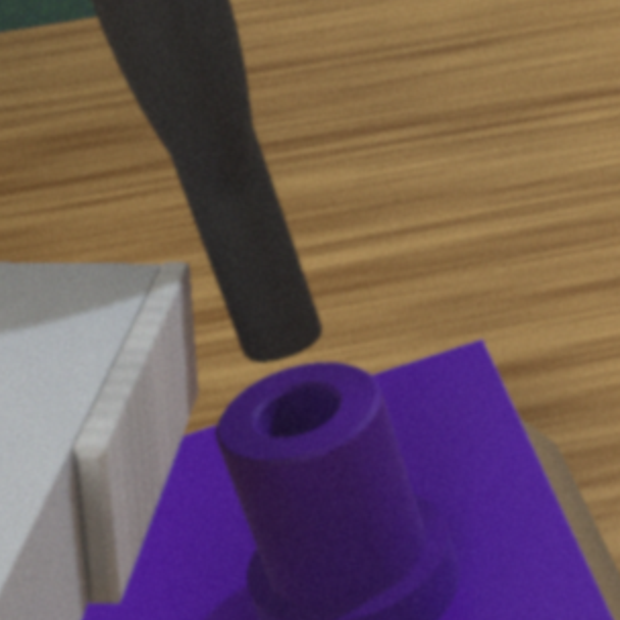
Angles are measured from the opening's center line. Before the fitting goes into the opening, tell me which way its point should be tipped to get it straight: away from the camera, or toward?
Away
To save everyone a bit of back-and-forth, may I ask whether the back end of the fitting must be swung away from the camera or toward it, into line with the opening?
Toward
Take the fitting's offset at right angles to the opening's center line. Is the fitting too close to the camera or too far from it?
Too close
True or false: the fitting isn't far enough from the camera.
True
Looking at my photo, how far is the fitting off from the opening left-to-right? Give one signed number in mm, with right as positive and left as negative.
+1 mm
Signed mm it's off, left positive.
-1 mm
